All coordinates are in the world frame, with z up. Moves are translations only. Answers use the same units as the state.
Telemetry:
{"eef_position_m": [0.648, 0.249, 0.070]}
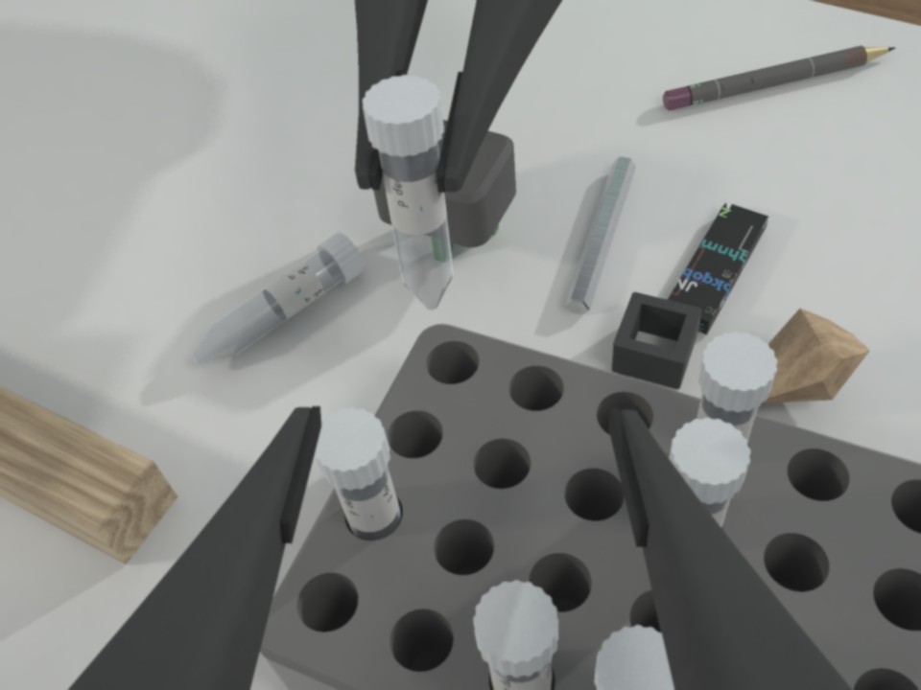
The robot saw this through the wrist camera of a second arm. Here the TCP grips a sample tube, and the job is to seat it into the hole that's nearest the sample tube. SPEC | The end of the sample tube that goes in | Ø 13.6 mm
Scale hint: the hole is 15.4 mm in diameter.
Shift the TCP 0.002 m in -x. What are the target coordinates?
[0.646, 0.249, 0.070]

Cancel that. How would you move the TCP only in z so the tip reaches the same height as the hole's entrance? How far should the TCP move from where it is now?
[0.000, 0.000, -0.023]
